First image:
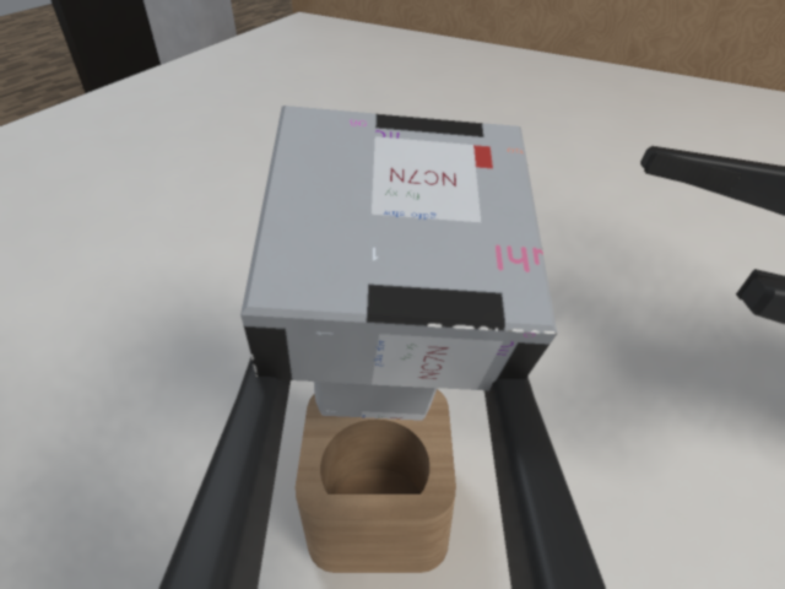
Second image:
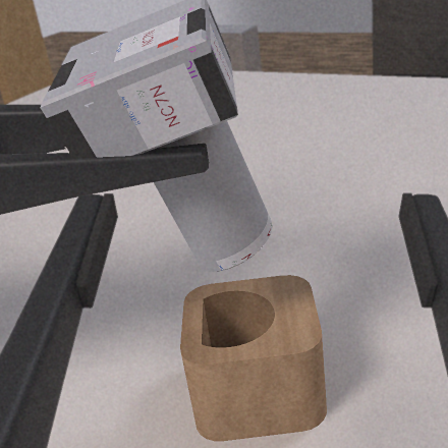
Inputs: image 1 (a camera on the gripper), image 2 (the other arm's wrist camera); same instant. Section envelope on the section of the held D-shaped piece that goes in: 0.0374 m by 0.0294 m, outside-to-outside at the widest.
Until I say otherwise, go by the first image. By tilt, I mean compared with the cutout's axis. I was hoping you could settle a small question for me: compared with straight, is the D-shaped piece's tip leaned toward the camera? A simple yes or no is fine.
No

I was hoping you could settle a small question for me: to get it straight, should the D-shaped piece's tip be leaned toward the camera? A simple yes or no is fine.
Yes

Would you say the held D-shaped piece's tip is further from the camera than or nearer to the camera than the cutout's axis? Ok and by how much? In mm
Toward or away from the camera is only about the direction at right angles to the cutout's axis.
Further, 4.4 mm

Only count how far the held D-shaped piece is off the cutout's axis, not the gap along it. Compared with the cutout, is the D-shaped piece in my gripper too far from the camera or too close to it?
It's too far from the camera.

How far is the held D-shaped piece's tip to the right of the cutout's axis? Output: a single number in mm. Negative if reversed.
+0.6
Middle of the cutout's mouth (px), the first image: [375, 464]
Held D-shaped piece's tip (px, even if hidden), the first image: [373, 387]
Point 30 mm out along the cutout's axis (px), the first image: [372, 412]
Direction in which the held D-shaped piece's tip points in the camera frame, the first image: [-0.10, 0.55, 0.83]
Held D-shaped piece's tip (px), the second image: [228, 241]
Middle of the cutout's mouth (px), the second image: [229, 317]
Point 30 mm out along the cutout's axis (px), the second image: [219, 257]
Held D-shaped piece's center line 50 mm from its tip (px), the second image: [174, 134]
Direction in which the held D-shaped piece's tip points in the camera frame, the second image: [0.35, 0.76, 0.55]
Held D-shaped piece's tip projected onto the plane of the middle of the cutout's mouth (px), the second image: [239, 316]
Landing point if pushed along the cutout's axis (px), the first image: [376, 453]
